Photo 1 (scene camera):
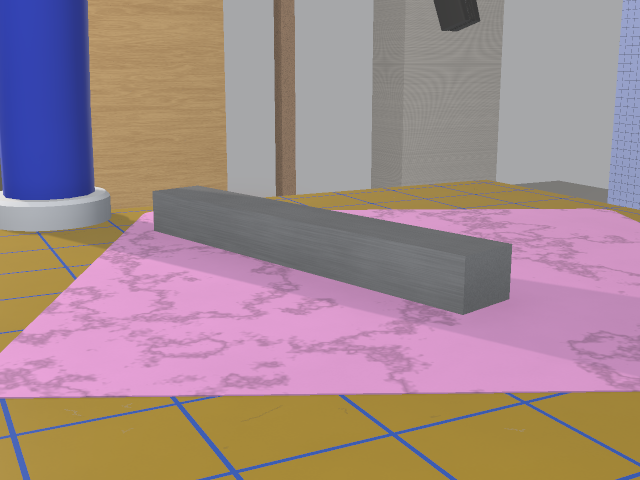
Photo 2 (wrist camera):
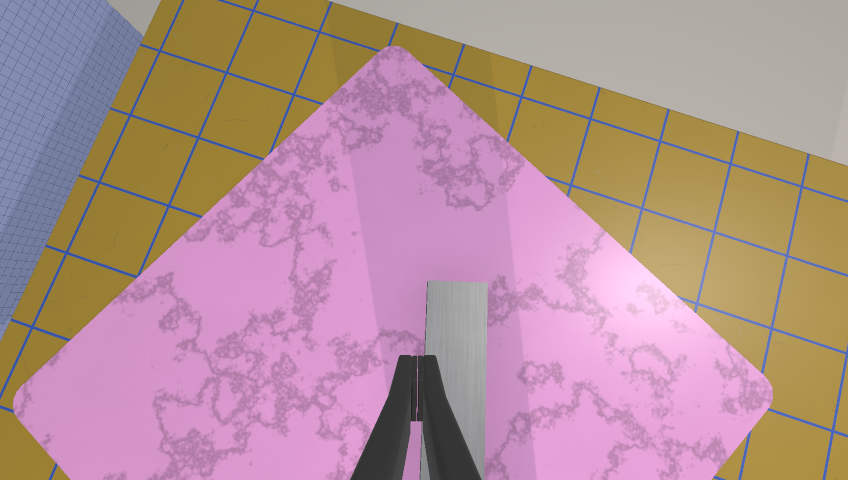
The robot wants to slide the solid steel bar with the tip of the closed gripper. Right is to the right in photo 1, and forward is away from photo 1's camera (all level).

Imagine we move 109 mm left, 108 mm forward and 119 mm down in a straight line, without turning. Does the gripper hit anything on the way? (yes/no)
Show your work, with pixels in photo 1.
Path of the gripper's tip: [460, 25] to [264, 216]
Height above the table: 135 mm to 16 mm
After 170 mm, a finger hits the solid steel bar at [268, 201].
Answer: yes
